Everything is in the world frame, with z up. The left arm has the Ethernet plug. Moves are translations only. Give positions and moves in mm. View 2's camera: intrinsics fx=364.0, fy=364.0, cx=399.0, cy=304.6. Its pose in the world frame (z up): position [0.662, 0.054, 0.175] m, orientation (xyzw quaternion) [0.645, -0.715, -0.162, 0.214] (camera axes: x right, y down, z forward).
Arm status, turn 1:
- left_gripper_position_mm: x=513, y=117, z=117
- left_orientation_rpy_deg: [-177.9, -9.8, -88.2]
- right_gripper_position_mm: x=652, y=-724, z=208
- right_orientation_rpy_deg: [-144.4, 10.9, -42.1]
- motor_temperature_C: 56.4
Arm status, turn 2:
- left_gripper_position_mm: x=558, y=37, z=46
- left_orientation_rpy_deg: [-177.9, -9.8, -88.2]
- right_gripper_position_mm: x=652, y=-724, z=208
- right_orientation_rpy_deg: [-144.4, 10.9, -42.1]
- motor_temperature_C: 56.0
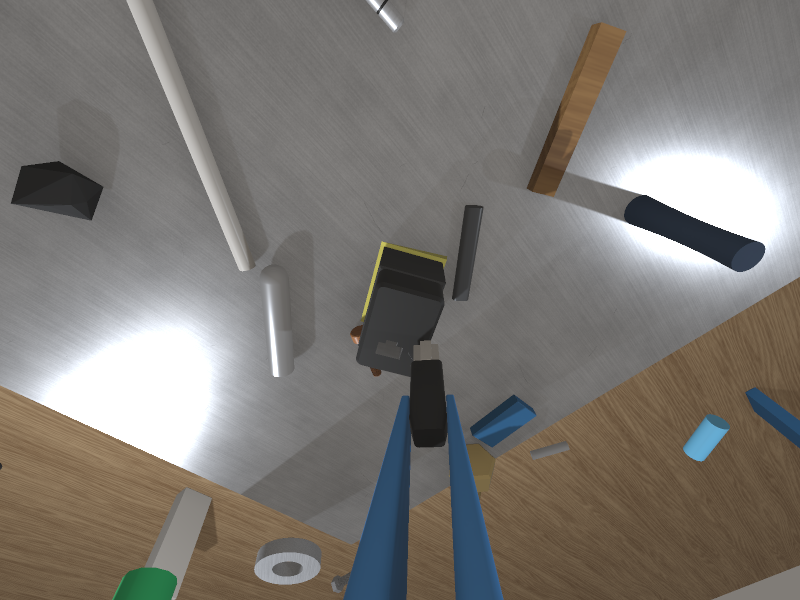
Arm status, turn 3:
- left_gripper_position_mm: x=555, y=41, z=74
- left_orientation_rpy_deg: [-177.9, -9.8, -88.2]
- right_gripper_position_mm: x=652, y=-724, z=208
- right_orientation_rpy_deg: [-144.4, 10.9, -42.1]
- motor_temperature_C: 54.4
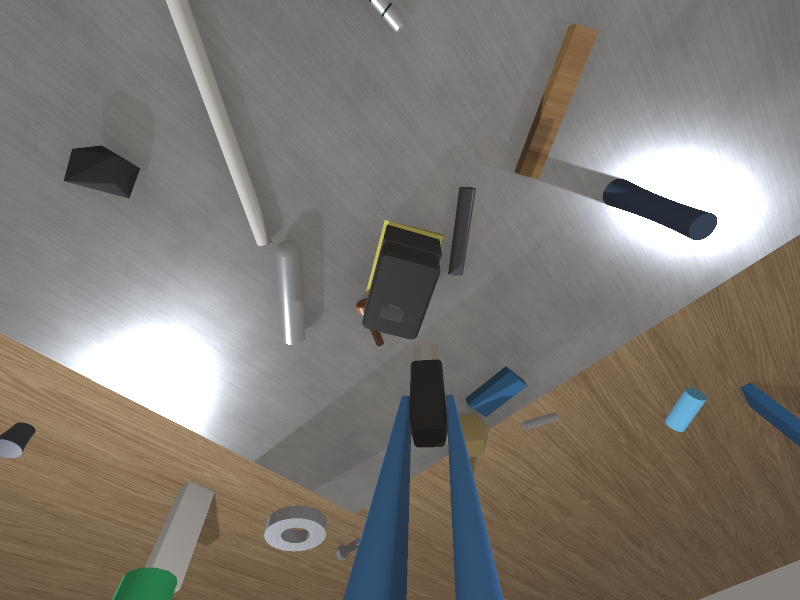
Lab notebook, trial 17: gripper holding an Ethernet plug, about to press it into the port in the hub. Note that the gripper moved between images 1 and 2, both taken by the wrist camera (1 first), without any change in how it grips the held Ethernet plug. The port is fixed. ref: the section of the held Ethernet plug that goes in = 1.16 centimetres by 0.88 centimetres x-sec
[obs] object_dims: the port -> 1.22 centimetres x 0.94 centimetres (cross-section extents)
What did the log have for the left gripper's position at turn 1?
x=513, y=117, z=117
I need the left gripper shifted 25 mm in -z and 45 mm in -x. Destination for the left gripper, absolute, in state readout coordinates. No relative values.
x=510, y=41, z=49
